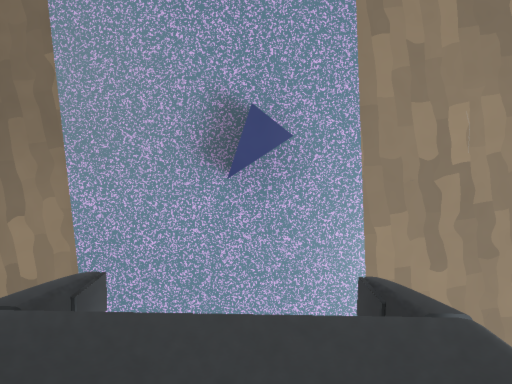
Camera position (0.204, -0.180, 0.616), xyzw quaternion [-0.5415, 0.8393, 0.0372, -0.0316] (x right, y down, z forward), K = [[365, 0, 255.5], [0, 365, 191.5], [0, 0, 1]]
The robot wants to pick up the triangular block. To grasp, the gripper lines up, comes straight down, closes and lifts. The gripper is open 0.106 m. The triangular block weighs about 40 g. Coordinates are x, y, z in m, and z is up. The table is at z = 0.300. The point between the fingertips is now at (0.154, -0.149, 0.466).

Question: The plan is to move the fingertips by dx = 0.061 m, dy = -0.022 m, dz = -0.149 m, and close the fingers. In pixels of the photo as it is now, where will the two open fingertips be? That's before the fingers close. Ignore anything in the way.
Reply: (169, 146) and (300, 149)

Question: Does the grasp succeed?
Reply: Yes

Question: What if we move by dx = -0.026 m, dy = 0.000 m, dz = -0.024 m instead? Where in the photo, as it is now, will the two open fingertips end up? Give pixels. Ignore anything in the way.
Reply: (150, 319) and (363, 323)

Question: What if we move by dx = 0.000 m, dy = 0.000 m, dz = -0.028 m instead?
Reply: (129, 270) and (341, 274)

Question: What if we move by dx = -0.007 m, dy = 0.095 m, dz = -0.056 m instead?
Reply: (3, 332) and (186, 335)

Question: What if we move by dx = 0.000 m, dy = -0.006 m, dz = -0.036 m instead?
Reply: (145, 260) and (348, 264)
